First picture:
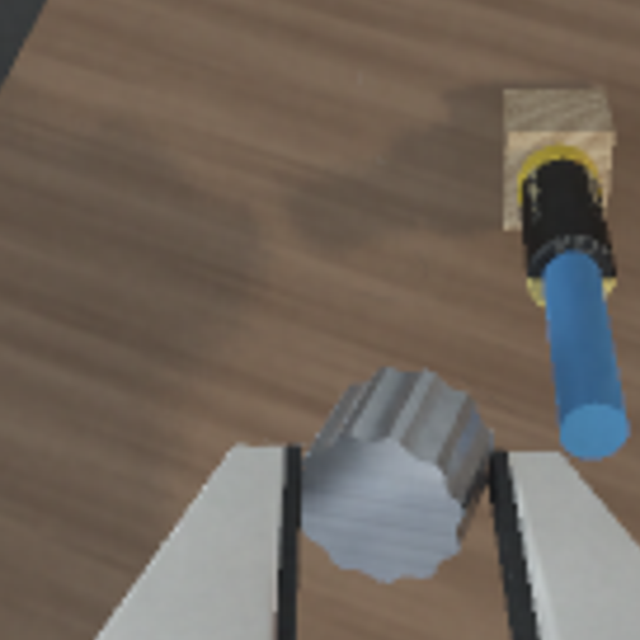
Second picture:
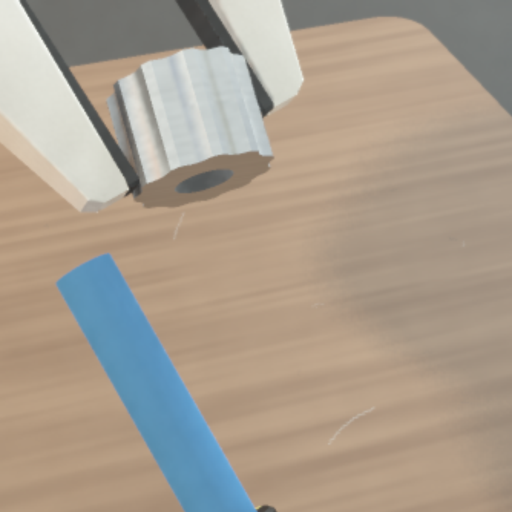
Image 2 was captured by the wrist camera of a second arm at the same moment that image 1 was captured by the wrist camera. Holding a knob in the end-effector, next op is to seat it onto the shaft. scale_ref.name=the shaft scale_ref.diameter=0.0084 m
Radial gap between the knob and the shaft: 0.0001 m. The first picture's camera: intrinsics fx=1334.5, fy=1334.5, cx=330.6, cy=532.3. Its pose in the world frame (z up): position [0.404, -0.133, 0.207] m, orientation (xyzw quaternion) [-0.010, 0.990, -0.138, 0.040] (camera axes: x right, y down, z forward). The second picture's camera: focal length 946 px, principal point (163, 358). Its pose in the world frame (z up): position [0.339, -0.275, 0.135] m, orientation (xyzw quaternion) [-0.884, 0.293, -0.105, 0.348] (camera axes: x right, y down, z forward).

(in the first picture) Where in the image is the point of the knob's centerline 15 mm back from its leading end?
(376, 510)
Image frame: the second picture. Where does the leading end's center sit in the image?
(204, 181)
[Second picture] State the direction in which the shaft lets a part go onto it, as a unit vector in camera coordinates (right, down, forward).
[0.49, 0.87, -0.03]
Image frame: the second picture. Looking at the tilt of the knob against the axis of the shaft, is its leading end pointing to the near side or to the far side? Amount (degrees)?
Near side, 6°
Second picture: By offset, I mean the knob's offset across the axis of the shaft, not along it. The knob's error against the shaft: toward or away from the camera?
Away
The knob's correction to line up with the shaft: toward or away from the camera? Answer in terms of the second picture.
Toward
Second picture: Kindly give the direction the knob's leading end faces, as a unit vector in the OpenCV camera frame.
[0.26, 0.96, -0.11]
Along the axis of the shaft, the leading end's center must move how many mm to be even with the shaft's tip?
3.5 mm
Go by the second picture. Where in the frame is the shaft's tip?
(83, 269)
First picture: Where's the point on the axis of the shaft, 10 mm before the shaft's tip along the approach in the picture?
(601, 479)
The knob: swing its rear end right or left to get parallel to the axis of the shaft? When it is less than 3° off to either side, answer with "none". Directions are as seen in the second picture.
Left
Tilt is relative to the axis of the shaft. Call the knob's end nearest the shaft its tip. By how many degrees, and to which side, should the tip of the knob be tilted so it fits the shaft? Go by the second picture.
14° to the right
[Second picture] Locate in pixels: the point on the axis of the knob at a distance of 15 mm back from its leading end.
(176, 84)
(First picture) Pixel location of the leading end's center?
(413, 440)
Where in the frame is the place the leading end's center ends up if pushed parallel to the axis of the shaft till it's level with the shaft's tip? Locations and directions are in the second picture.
(216, 202)
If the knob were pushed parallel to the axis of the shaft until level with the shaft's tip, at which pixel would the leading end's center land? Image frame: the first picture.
(413, 423)
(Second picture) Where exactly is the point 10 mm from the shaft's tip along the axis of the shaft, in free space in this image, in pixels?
(46, 205)
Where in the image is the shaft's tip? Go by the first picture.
(594, 431)
